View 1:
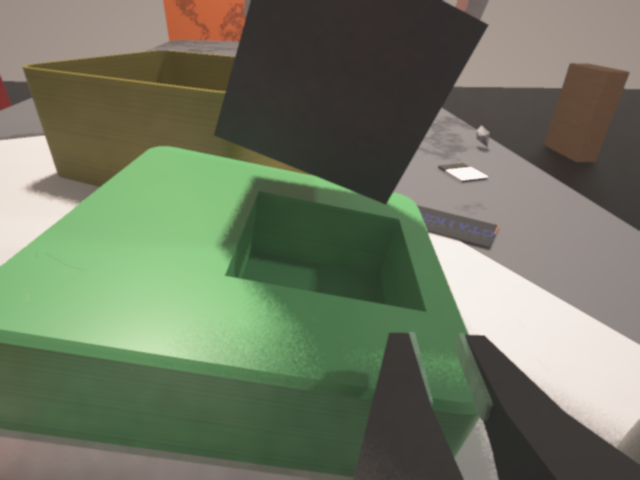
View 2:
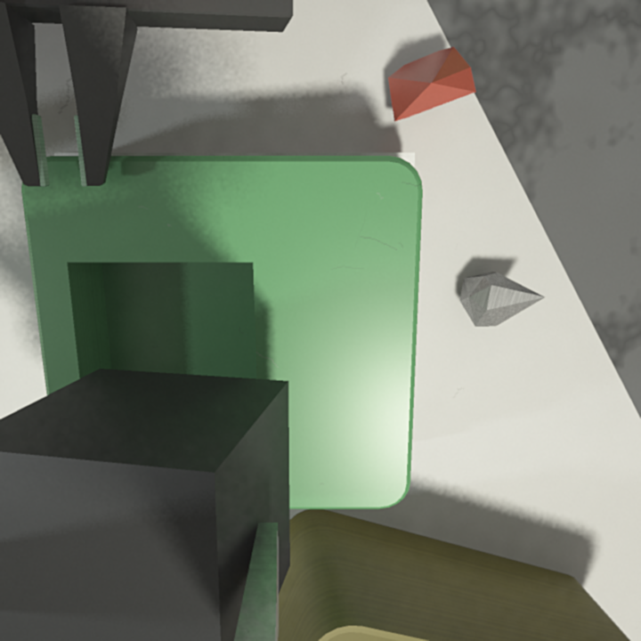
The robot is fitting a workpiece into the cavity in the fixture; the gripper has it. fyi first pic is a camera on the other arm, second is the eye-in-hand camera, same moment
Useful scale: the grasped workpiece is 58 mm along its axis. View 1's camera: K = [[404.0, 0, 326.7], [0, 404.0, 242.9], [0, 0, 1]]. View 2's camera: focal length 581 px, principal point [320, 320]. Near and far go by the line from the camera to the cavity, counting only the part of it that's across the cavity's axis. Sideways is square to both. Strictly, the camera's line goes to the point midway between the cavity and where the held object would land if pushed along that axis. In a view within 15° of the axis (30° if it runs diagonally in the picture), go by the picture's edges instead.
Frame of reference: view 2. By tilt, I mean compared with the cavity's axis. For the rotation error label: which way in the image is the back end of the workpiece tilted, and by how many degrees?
Left, 10.6°

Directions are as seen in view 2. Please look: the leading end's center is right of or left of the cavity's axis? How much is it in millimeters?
26.8 mm right

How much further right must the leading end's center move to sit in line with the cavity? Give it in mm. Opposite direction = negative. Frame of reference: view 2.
-26.8

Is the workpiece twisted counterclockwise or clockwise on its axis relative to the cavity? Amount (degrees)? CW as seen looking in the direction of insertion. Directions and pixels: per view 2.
0.0 degrees

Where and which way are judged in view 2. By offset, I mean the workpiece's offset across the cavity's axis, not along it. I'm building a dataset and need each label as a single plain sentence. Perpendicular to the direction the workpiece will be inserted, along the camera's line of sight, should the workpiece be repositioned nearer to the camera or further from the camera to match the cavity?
It should be repositioned nearer to the camera.

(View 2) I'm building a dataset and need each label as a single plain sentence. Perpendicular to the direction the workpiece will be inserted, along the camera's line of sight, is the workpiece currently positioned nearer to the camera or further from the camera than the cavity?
It is positioned further from the camera.
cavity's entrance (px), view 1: [329, 241]
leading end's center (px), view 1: [309, 140]
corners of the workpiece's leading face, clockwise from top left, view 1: [250, 91], [374, 144], [386, 204], [213, 135]
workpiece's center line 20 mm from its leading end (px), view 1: [330, 90]
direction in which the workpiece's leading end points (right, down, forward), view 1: [-0.39, 0.77, 0.51]
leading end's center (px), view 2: [195, 467]
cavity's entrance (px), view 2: [166, 351]
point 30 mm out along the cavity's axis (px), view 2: [139, 382]
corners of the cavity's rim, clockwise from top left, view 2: [66, 262], [253, 262], [258, 433], [85, 433]
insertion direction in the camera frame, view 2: [0.00, -0.25, 0.97]
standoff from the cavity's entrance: 25.1 mm
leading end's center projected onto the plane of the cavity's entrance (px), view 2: [210, 431]
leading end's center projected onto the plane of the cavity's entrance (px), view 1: [298, 199]
